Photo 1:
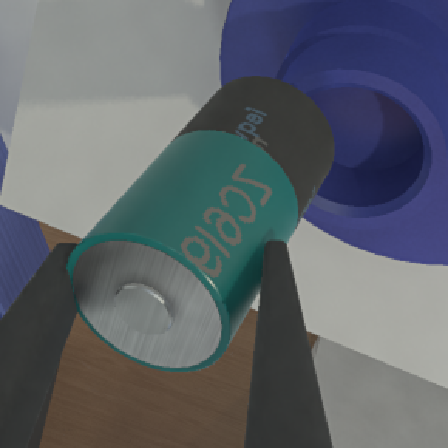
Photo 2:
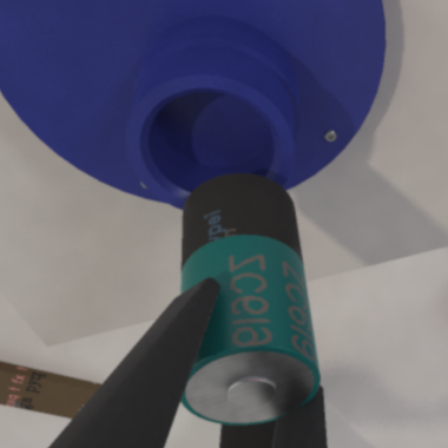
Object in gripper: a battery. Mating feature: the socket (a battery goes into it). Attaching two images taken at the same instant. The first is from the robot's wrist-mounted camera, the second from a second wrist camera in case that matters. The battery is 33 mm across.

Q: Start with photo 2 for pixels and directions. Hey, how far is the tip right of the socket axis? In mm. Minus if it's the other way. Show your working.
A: Tip at [240, 215], socket at [212, 151]
Gap along the axis ≈ 5.4 mm
Pushed straight in, it lands at [240, 204]
Its miss has a component of 34.1 px right
Scale that way ≈ 3.49 px/mm
Offset = 34.1 / 3.49 = 9.8 mm
Answer: 9.8
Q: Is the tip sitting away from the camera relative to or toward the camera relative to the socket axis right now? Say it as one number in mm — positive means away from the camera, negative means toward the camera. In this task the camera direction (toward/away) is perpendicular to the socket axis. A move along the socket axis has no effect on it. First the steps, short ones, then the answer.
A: Photo 2: tip at [240, 215], socket at [212, 151]
Photo 1: tip at [269, 136], socket at [351, 153]
Let g be the gap along the axis, d the offset away from photo 2's camera, and s the offset to the right in photo 2
s ≈ 9.8 mm
In photo 2 it looks 17.4 mm out along the axis: 0.52 g + 0.85 d - 0.04 s = 17.4
In photo 1 it looks 1.8 mm out along the axis: 0.56 g - 0.46 d + 0.69 s = 1.8
Solving: g = 5.5 mm, d = 17.5 mm
Answer: 17.5
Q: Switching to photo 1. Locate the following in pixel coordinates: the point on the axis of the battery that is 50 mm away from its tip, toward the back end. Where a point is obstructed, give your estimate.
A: [173, 268]
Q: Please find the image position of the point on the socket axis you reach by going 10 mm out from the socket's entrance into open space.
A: [345, 176]
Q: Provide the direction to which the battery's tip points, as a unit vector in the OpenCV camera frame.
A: [0.29, -0.50, 0.82]
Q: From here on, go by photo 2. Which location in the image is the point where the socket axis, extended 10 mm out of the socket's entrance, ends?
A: [209, 170]
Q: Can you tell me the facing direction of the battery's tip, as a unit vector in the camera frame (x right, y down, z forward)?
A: [-0.20, -0.70, 0.68]
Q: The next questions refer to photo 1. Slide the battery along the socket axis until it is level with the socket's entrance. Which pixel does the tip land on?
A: [275, 125]
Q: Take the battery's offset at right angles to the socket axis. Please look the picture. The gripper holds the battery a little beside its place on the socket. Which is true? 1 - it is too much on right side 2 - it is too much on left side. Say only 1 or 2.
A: 2
